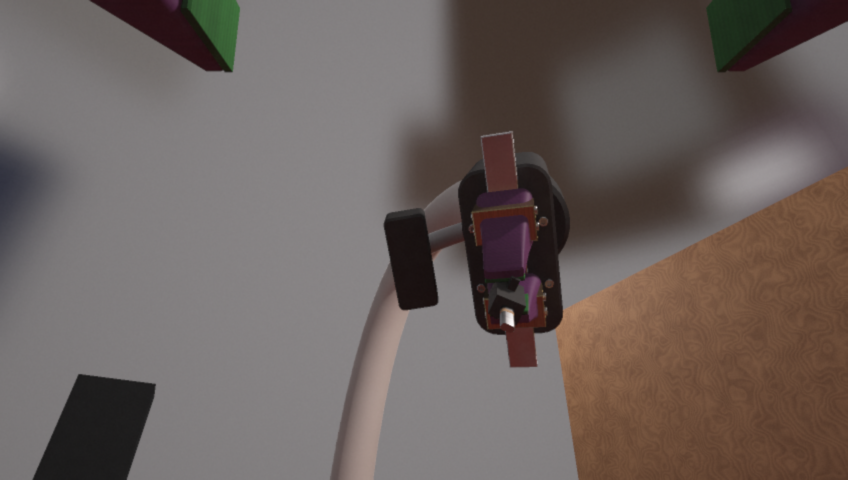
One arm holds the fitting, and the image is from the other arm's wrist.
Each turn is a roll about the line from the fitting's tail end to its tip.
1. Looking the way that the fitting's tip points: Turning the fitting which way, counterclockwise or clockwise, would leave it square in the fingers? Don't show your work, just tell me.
Clockwise
